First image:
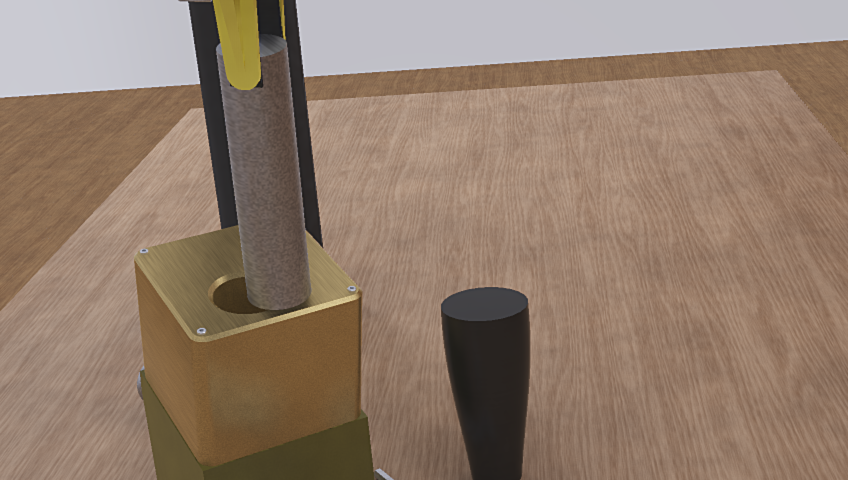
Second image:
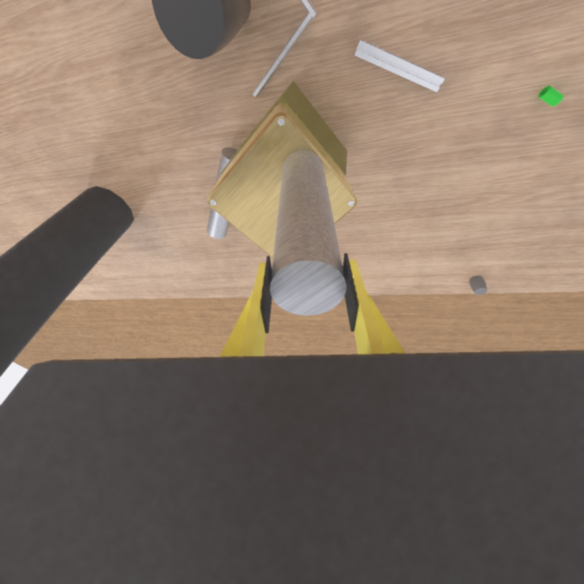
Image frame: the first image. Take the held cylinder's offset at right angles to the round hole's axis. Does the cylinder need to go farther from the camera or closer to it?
Farther from the camera, by 4.3 mm.
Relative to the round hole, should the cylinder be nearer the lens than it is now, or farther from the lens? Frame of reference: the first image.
Farther
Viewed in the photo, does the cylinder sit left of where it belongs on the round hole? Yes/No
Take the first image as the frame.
No
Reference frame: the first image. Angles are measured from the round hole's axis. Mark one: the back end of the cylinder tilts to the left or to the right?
left
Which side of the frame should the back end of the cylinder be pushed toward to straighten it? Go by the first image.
Right
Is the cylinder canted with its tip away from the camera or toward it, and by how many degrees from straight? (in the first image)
Tip toward the camera, 3°
